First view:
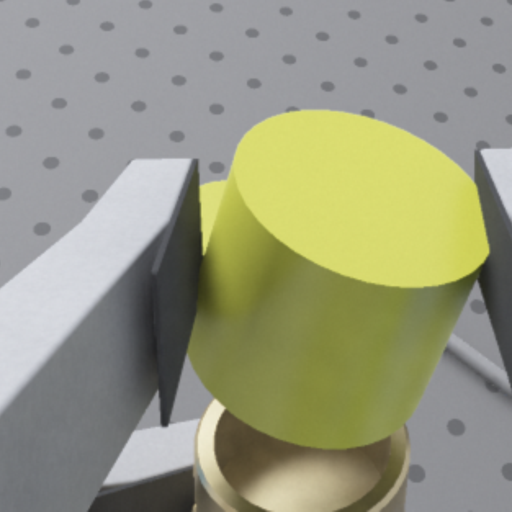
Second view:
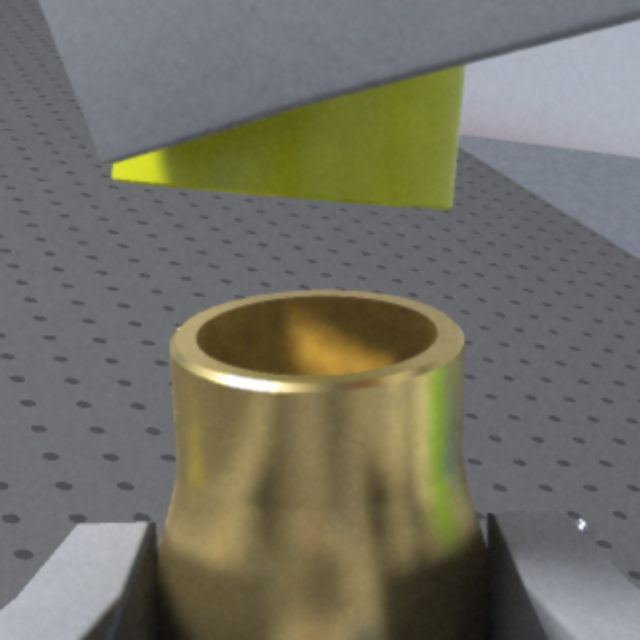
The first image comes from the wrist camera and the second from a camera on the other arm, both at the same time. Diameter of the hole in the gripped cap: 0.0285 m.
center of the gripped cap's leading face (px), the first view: (305, 348)
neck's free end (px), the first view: (302, 439)
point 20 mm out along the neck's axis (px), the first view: (306, 324)
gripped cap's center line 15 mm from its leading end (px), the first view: (339, 259)
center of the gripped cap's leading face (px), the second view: (283, 195)
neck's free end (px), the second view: (316, 332)
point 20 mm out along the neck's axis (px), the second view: (311, 121)
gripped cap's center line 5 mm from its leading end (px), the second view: (287, 140)
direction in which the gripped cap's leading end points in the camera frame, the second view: [-0.08, 0.98, 0.15]
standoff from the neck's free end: 13.0 mm
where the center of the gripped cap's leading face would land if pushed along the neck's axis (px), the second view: (287, 328)
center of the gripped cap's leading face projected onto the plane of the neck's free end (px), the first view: (302, 419)
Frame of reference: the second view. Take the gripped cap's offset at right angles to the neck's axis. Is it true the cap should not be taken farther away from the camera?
Yes
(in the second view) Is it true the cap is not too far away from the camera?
No
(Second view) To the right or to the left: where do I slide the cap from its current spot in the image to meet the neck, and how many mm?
To the right, 2.8 mm
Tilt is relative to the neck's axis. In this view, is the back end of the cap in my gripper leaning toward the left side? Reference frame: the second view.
No
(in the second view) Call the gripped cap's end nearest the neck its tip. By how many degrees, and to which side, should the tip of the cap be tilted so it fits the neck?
6° to the right
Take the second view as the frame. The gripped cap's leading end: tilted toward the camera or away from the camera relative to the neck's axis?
toward
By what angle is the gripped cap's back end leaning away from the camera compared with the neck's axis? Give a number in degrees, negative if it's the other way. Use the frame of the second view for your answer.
+13
